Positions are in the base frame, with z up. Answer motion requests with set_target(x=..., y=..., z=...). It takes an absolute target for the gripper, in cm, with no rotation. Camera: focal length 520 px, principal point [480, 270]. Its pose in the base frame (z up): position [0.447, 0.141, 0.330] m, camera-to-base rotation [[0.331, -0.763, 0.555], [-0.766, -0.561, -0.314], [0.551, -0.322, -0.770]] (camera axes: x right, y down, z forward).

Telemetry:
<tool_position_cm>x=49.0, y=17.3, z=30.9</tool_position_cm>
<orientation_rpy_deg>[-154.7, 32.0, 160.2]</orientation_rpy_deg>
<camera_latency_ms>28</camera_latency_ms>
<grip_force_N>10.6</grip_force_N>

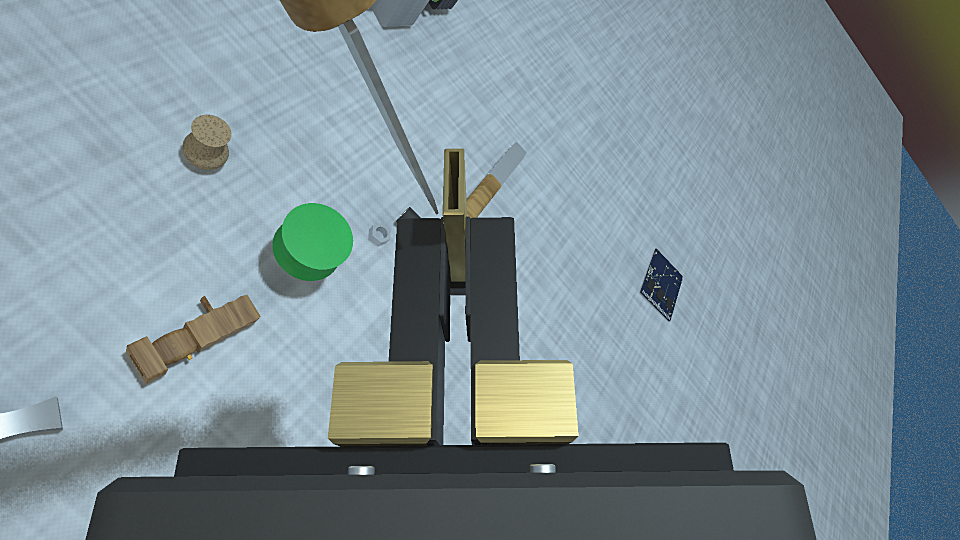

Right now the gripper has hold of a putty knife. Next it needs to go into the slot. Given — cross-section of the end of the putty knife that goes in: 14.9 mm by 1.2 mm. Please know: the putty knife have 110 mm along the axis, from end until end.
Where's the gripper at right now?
x=49.0, y=17.3, z=30.9
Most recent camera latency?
28 ms
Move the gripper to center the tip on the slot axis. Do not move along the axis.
set_target(x=49.6, y=17.0, z=31.2)
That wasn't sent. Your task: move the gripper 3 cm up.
set_target(x=49.0, y=17.3, z=33.9)
